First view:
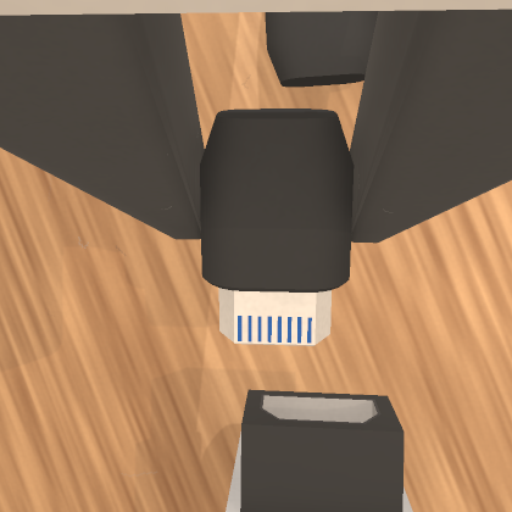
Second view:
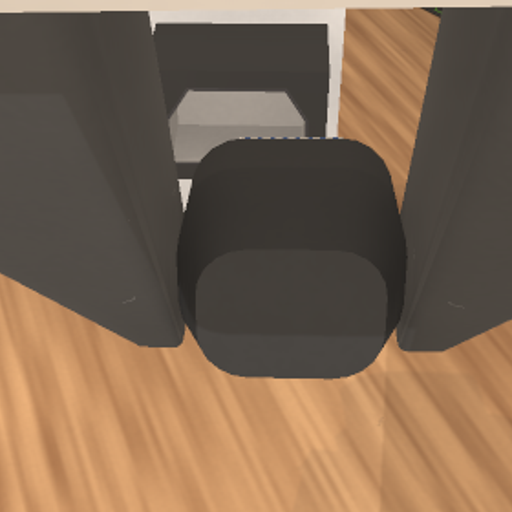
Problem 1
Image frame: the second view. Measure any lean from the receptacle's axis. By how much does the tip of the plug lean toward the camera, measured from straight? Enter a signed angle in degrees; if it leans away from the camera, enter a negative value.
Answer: -12°
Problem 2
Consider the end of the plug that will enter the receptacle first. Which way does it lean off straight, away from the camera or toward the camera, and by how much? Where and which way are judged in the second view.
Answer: Away from the camera, 12°
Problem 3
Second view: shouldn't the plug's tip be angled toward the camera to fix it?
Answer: yes
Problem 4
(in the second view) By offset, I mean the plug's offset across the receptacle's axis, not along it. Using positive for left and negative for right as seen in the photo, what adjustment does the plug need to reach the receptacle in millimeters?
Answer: +6 mm
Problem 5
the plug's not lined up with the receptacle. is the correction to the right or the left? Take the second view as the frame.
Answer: to the left
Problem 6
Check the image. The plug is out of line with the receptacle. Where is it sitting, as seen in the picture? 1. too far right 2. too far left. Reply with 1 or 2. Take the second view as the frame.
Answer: 1
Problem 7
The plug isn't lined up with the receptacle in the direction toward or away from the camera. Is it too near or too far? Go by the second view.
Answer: Too near
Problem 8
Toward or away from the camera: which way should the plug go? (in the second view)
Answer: Away from the camera
